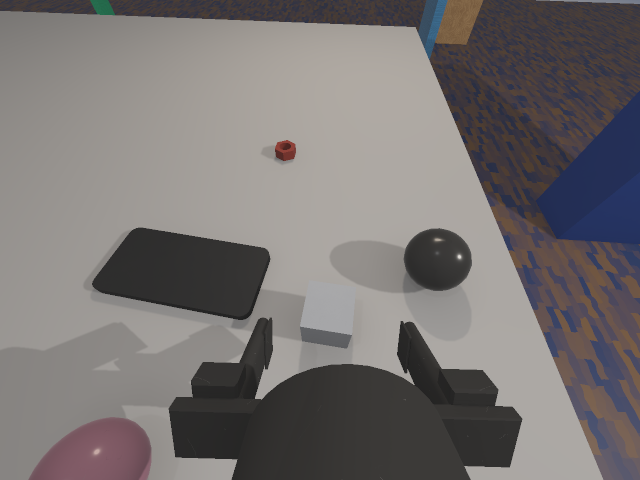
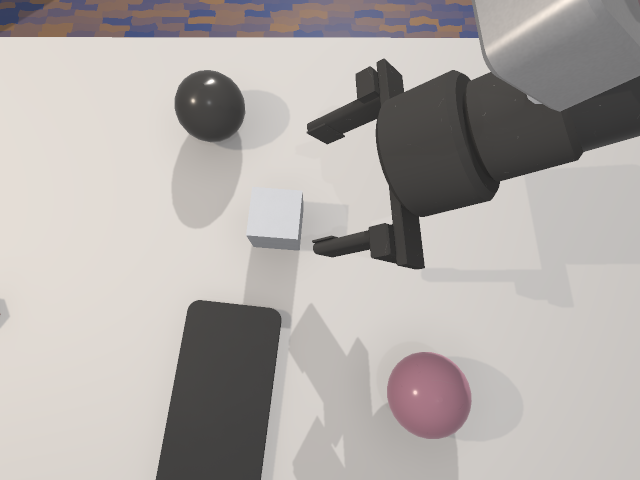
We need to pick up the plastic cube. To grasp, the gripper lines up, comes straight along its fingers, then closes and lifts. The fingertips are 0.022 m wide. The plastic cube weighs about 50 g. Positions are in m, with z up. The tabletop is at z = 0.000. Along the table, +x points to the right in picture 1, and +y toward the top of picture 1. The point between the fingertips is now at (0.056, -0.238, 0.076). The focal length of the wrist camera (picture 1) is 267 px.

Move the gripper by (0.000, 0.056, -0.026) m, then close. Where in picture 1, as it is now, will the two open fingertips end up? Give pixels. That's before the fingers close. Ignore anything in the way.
(284, 271) and (377, 274)

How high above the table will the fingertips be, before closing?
0.050 m

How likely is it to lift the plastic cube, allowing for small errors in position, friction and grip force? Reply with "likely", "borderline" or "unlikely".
unlikely
